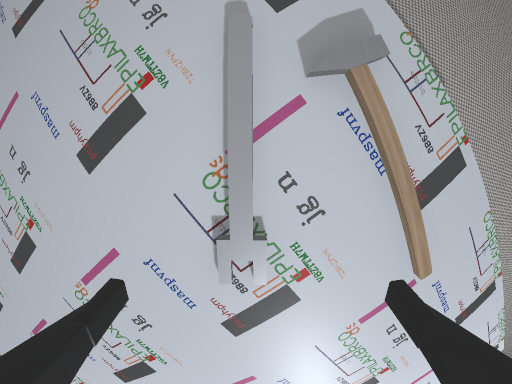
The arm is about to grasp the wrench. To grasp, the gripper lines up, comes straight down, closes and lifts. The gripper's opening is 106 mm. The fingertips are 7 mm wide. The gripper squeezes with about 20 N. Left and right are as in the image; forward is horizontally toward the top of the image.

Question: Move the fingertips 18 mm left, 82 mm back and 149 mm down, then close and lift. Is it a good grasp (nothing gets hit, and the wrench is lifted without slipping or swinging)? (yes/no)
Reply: no

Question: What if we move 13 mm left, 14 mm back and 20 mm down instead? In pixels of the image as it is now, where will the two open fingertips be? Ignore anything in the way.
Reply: (127, 288) and (339, 295)

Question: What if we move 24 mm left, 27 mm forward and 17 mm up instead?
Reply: (42, 240) and (359, 254)
